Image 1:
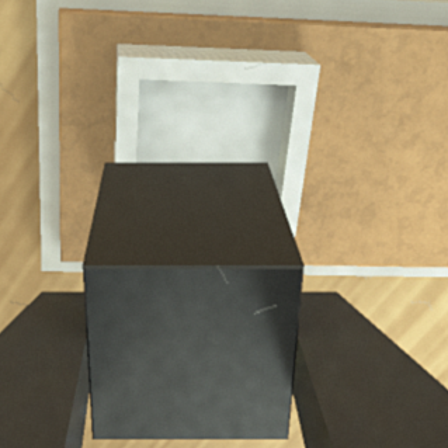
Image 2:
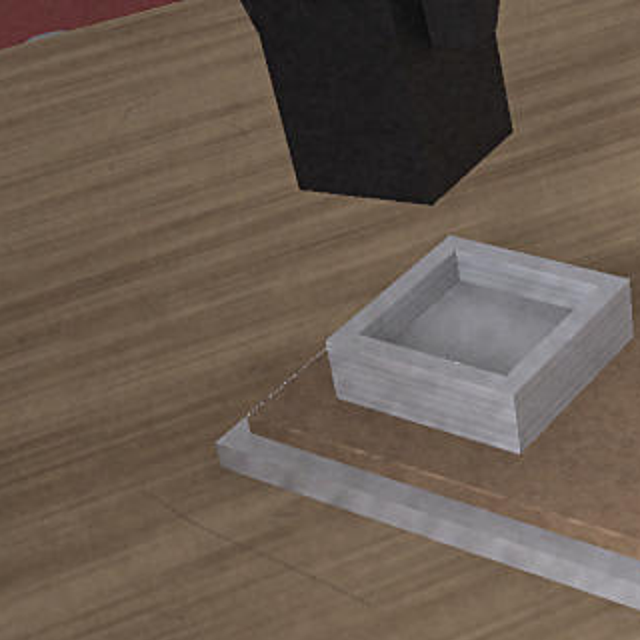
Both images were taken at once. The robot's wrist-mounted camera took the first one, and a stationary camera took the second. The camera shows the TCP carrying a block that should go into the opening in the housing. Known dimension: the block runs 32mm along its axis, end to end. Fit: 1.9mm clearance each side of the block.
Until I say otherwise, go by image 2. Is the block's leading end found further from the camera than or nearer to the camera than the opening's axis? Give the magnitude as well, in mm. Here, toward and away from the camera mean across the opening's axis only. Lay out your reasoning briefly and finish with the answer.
Image 2: leading end at (407, 162), opening at (479, 309)
Image 1: leading end at (185, 235), opening at (212, 158)
Let g be the gap along the axis, d the offset away from image 2's camera, and s the offset to the right in image 2
s ≈ -7.5 mm
In image 2 it looks 22.2 mm out along the axis: 0.85 g + 0.53 d + 0.01 s = 22.2
In image 1 it looks 8.9 mm out along the axis: 0.36 g - 0.91 d - 0.21 s = 8.9
Solving: g = 25.0 mm, d = 1.9 mm
Answer: further, 1.9 mm

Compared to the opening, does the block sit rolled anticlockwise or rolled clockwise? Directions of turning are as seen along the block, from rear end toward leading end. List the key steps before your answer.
Across its leading end, its midline runs from (343, 155) to (474, 169)
Matched to the opening, that would run from (345, 153) to (472, 171)
So it's rolled about 3° anticlockwise
Answer: anticlockwise

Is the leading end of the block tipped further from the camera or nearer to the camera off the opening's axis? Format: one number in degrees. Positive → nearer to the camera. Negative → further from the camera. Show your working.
If it were straight, the block would be seen about 63° from end-on
It's seen about 66° from end-on
Its rear end leans 66 - 63 = 3° further from the camera, so its leading end points nearer to the camera
Answer: 3

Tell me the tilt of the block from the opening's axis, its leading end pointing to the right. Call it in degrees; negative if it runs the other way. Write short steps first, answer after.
Leading end at (407, 162)
20 mm back along its center line: (378, 29)
If it were straight, that would be at (387, 30)
The difference has a component of 9.0 px to the left
At about 7.32 px/mm, that's 9.0 / 7.32 = 1.2 mm
Its rear end leans asin(1.2 / 20) = 3° that way, so its leading end points to the right
Answer: 3

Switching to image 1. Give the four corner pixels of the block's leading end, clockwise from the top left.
(104, 161), (267, 161), (258, 302), (110, 302)

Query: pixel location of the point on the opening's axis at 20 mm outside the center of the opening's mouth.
(229, 202)

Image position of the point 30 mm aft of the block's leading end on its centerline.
(191, 350)

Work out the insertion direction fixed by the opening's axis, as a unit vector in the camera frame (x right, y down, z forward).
[-0.08, -0.45, 0.89]

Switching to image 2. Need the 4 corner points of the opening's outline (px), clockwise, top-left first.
(358, 334), (455, 250), (598, 285), (506, 376)

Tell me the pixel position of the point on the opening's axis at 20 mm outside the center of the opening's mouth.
(464, 193)

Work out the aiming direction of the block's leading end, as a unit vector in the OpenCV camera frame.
[0.15, 0.80, 0.59]

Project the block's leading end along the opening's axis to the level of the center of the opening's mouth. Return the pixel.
(429, 310)

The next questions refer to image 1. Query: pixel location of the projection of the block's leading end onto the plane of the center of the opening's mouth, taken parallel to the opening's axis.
(171, 174)
